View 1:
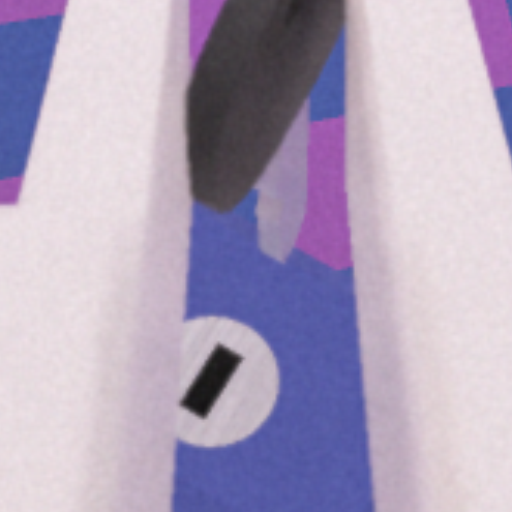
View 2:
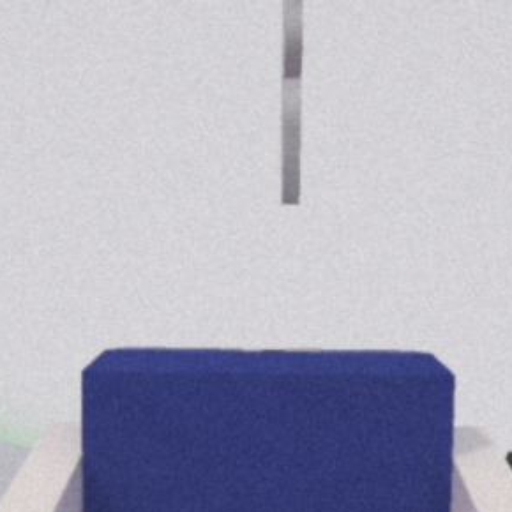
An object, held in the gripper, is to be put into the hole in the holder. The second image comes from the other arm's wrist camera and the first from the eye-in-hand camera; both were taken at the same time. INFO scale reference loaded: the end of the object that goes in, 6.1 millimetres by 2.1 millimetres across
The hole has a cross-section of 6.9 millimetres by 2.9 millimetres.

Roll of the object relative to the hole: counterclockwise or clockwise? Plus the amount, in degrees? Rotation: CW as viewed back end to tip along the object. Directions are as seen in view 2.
Counterclockwise, 3.2°

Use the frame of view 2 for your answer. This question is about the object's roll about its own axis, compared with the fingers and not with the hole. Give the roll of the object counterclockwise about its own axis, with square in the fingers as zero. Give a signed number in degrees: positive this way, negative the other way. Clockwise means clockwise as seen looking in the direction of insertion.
-28.2

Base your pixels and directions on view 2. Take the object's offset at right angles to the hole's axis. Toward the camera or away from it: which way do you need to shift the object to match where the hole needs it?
Toward
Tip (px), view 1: (278, 248)
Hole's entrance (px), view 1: (211, 381)
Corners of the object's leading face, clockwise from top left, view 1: (272, 234), (294, 244), (284, 262), (262, 252)
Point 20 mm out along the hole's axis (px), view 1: (204, 306)
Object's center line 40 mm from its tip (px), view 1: (277, 41)
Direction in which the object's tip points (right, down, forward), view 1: [0.01, 0.43, 0.90]
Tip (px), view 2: (290, 204)
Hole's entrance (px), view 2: (271, 350)
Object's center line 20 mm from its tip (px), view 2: (292, 31)
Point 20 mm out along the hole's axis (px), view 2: (273, 173)
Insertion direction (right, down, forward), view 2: [-0.01, 0.99, 0.15]
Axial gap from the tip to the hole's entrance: 17.3 mm
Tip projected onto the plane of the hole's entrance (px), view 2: (288, 349)
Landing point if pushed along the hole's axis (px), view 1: (278, 316)
